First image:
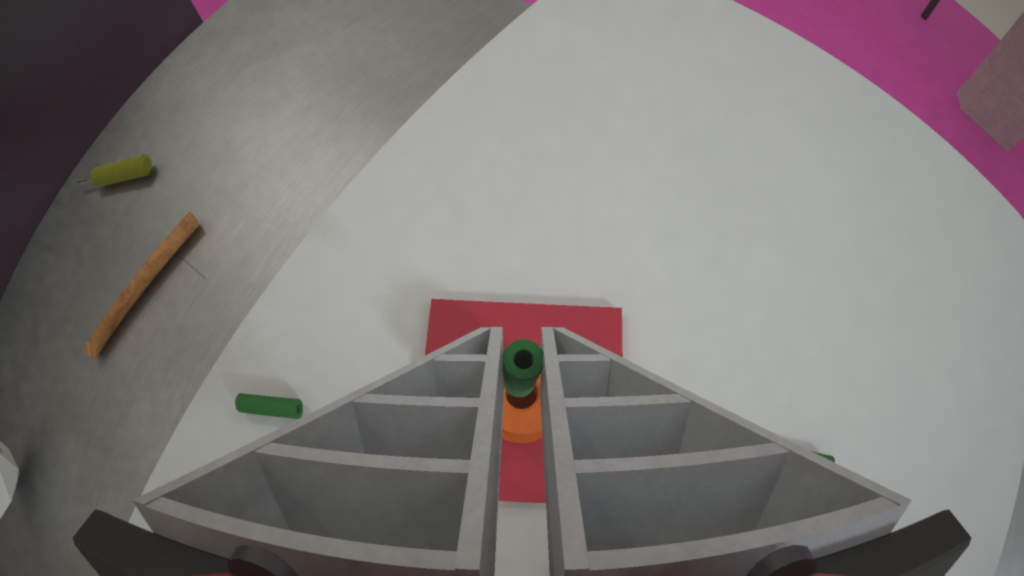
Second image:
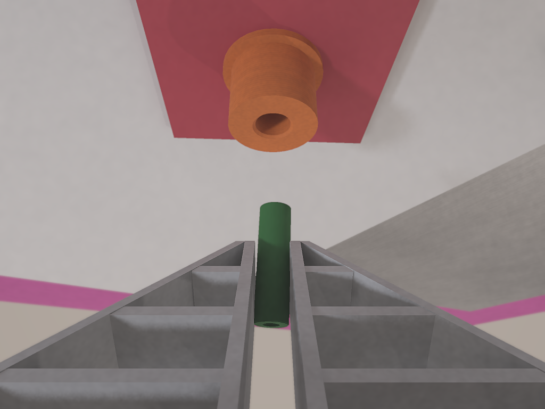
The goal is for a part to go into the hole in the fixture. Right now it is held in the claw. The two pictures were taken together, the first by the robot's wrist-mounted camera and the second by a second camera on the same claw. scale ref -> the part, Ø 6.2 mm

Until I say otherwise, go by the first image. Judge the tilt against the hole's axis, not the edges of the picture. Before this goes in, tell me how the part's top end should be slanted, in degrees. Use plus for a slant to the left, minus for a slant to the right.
+2°
